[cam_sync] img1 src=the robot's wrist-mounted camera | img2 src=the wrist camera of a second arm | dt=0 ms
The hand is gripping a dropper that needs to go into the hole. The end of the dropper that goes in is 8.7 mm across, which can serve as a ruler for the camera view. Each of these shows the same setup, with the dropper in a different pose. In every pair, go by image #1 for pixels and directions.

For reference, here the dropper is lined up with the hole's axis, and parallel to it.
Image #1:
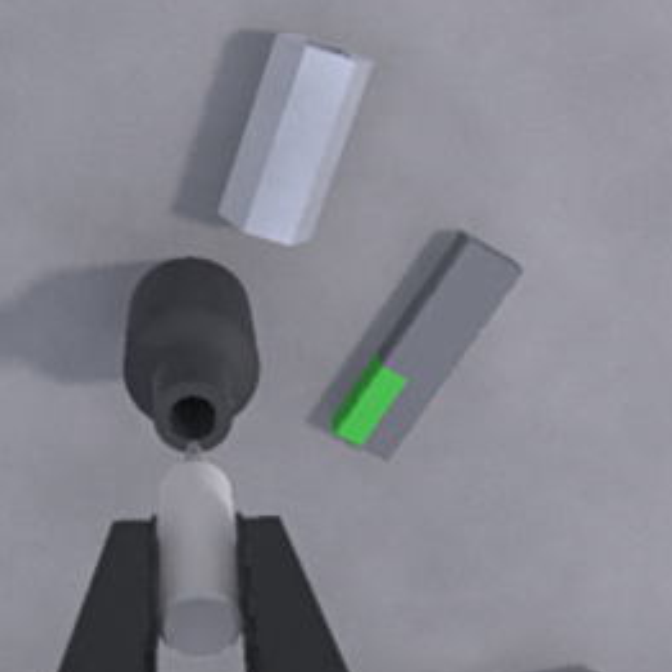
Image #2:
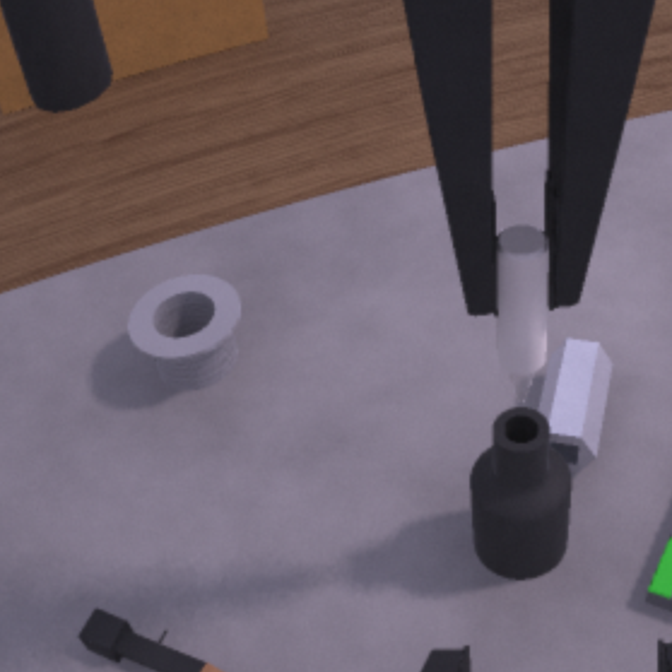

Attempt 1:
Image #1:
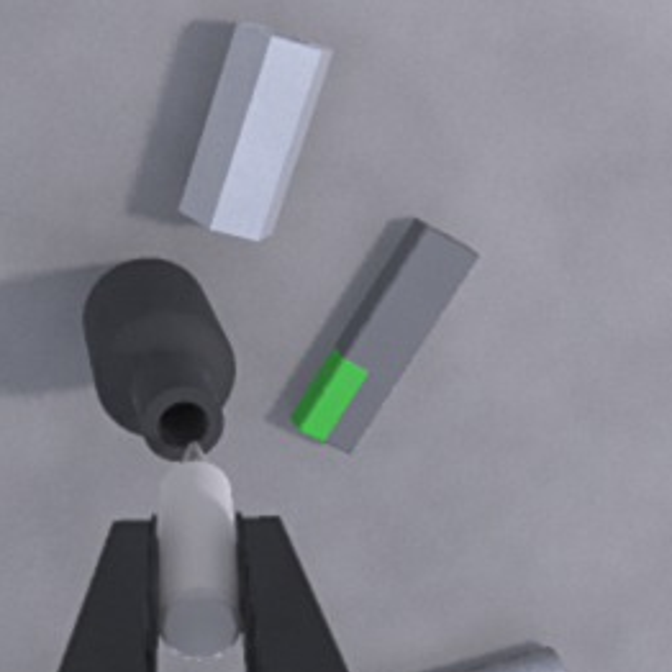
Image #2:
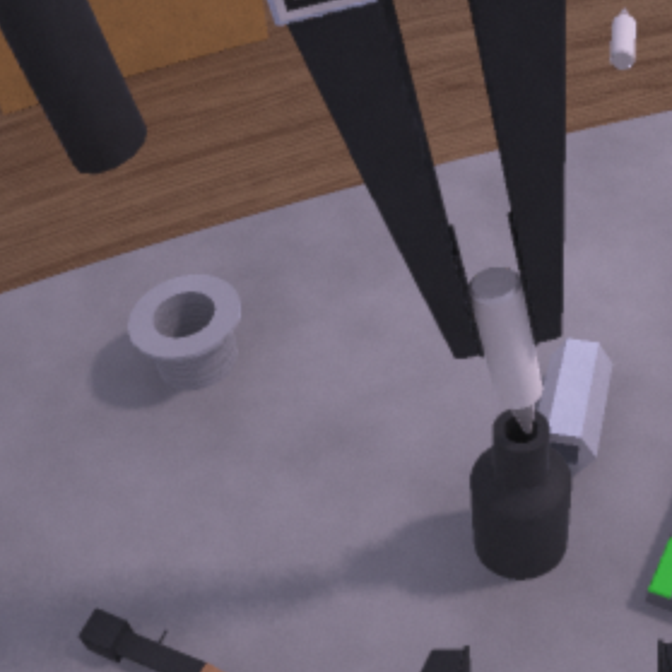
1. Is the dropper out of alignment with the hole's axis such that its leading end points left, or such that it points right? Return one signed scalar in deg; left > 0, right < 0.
-8.2
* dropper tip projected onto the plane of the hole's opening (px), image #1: [191, 439]
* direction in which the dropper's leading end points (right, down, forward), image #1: [0.01, -0.31, 0.95]
